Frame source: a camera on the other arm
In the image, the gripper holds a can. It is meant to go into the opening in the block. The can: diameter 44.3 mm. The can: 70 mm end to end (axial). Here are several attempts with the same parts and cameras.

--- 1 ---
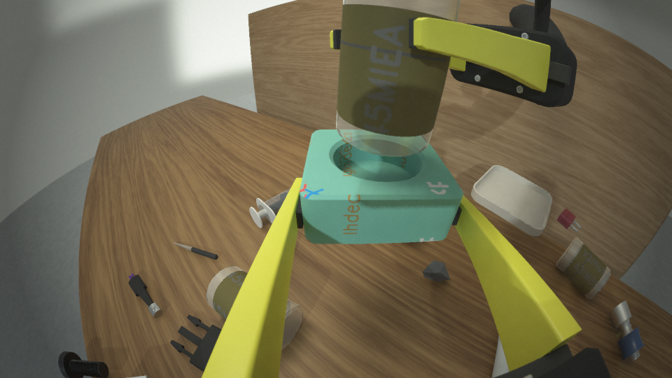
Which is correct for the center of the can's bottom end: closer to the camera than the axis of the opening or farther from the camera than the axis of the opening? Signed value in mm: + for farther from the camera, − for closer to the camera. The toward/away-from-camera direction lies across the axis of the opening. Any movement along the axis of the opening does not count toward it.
-2.1
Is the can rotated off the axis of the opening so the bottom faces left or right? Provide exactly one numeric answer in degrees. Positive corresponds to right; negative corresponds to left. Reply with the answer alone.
-4
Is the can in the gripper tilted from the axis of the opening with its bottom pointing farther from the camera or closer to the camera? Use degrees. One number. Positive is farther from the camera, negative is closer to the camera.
4
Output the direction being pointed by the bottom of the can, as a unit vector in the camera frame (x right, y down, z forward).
[-0.05, 0.75, 0.66]

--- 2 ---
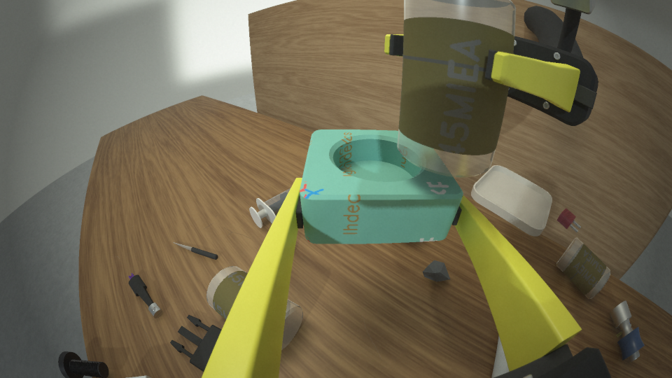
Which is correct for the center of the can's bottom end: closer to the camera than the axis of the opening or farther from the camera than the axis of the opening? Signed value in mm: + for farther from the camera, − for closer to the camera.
-5.8
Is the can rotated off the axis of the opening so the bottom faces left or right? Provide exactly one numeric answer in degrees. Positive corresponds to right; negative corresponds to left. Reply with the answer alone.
2
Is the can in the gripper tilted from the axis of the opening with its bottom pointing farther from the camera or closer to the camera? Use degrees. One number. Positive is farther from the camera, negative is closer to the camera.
-2
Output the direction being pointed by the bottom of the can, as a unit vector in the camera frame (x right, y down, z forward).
[0.02, 0.84, 0.55]

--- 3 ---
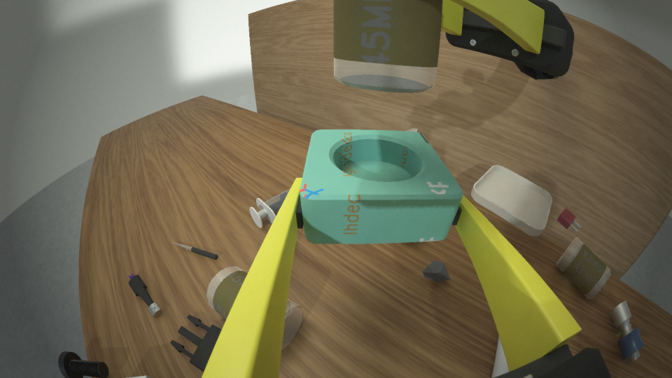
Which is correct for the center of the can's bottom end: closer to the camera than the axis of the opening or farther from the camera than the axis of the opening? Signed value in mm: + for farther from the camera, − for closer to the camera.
0.0
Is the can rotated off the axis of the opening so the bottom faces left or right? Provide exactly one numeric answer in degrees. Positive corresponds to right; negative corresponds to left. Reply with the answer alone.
0
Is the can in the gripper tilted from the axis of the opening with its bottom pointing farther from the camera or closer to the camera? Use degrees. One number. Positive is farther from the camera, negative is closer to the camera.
0
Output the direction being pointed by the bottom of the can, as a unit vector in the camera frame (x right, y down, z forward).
[0.00, 0.81, 0.59]

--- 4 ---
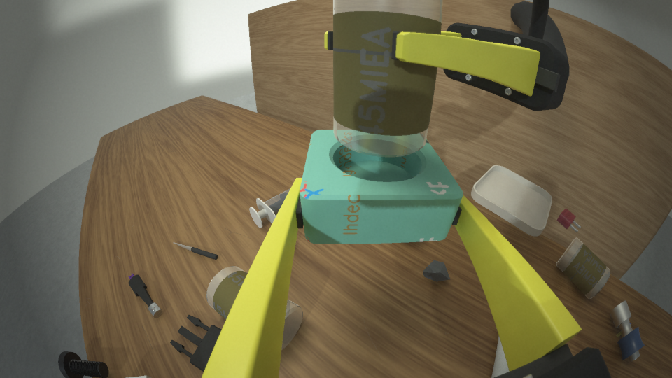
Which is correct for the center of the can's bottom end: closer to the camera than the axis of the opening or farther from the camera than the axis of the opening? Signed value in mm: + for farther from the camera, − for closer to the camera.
-0.6
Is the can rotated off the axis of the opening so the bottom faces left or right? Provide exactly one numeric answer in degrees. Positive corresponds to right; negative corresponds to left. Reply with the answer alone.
0
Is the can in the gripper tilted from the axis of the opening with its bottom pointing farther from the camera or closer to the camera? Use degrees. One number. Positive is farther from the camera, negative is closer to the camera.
0
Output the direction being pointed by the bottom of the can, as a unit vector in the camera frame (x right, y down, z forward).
[0.00, 0.81, 0.59]

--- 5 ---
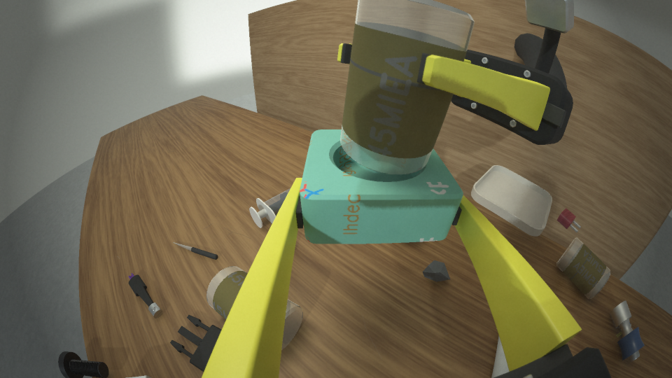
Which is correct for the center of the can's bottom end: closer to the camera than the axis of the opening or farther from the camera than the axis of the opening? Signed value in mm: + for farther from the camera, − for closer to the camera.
-0.7
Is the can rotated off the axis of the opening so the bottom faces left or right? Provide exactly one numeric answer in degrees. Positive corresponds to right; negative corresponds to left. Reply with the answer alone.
-7
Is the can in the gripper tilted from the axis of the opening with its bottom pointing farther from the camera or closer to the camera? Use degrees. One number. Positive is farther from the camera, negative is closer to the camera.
7
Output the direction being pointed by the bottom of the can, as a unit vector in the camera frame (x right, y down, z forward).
[-0.10, 0.71, 0.70]

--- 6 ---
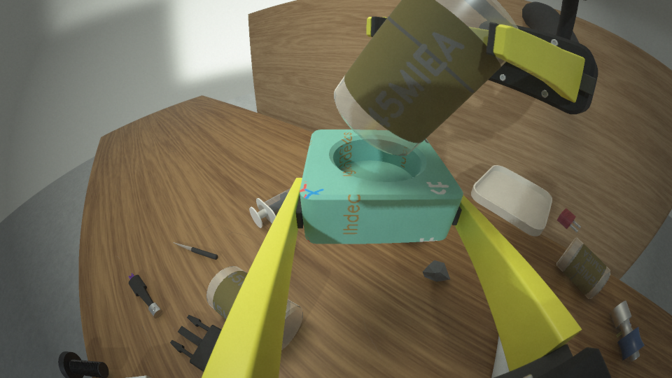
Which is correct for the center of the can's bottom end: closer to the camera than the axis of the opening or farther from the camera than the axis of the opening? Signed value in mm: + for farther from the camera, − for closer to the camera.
-3.3
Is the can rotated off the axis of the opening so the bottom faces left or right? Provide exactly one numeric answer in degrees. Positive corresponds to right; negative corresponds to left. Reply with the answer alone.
-33
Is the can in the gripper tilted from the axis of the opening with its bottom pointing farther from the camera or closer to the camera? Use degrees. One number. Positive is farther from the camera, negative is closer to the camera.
10
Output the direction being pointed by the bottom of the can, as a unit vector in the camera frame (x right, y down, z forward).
[-0.51, 0.53, 0.68]

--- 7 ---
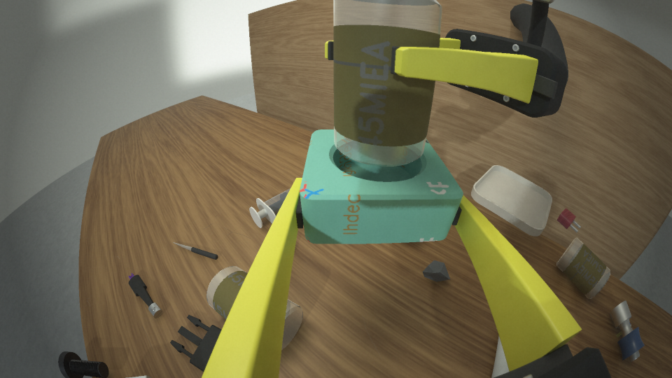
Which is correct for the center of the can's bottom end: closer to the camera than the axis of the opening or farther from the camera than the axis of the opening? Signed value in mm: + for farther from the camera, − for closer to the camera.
0.1
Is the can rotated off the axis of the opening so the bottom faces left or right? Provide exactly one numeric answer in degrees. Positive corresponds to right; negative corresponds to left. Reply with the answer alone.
0
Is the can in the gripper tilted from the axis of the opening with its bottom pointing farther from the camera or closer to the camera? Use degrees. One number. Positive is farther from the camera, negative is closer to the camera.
0
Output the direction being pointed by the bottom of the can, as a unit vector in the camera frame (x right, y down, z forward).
[0.00, 0.81, 0.59]

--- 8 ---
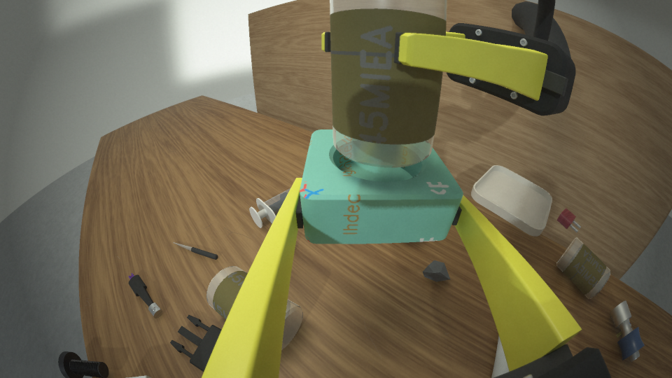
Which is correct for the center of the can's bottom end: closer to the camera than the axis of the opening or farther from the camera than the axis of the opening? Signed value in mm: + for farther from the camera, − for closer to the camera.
-9.2
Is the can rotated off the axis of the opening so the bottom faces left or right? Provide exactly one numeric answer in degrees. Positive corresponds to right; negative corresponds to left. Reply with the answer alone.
1
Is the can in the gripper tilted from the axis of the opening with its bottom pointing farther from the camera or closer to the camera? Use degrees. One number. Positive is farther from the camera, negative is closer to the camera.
-1
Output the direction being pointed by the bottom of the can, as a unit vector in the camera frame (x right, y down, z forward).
[0.02, 0.82, 0.57]
